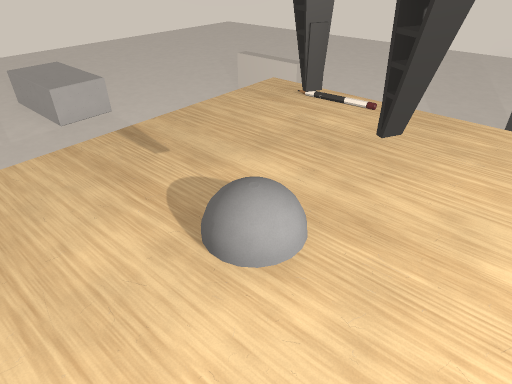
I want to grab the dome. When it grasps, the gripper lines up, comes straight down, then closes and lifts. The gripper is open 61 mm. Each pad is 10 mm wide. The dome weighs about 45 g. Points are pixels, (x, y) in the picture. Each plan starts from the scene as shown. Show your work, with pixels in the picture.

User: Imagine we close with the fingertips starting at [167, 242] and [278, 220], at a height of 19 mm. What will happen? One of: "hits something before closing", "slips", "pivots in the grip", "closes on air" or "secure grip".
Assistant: Way in: a finger hits the dome at [276, 202].
Answer: hits something before closing

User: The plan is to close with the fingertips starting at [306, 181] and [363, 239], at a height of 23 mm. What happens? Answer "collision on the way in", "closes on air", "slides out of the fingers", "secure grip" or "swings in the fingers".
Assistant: Way in: clear.
Between the pads: nothing. They close 10 mm to the side of it.
Answer: closes on air
